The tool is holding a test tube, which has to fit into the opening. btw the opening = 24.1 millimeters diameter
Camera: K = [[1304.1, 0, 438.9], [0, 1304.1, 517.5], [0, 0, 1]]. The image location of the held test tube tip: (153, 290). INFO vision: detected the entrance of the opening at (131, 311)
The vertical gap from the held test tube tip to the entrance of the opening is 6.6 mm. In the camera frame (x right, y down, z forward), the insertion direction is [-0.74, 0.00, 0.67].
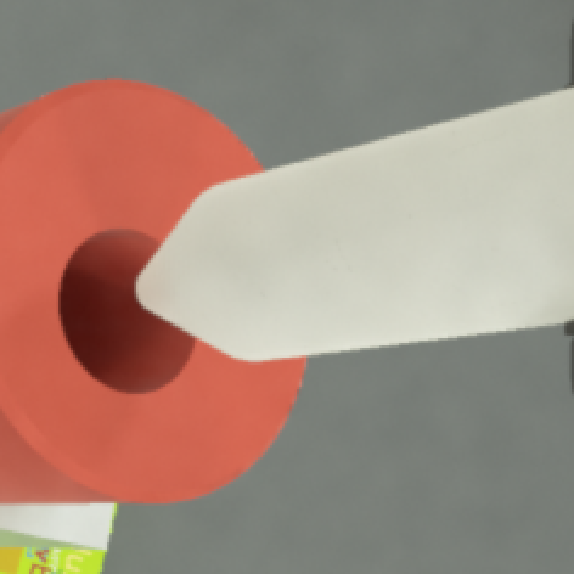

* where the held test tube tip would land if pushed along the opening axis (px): (126, 295)
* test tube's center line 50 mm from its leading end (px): (409, 240)
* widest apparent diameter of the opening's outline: 168 px
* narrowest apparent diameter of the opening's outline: 136 px
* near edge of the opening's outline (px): (61, 325)
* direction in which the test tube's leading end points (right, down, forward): [-0.74, 0.00, 0.67]

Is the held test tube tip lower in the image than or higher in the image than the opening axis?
higher

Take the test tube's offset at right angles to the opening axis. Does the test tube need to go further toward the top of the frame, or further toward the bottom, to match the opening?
Further toward the bottom
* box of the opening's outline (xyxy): [58, 228, 197, 393]
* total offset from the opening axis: 2.4 mm
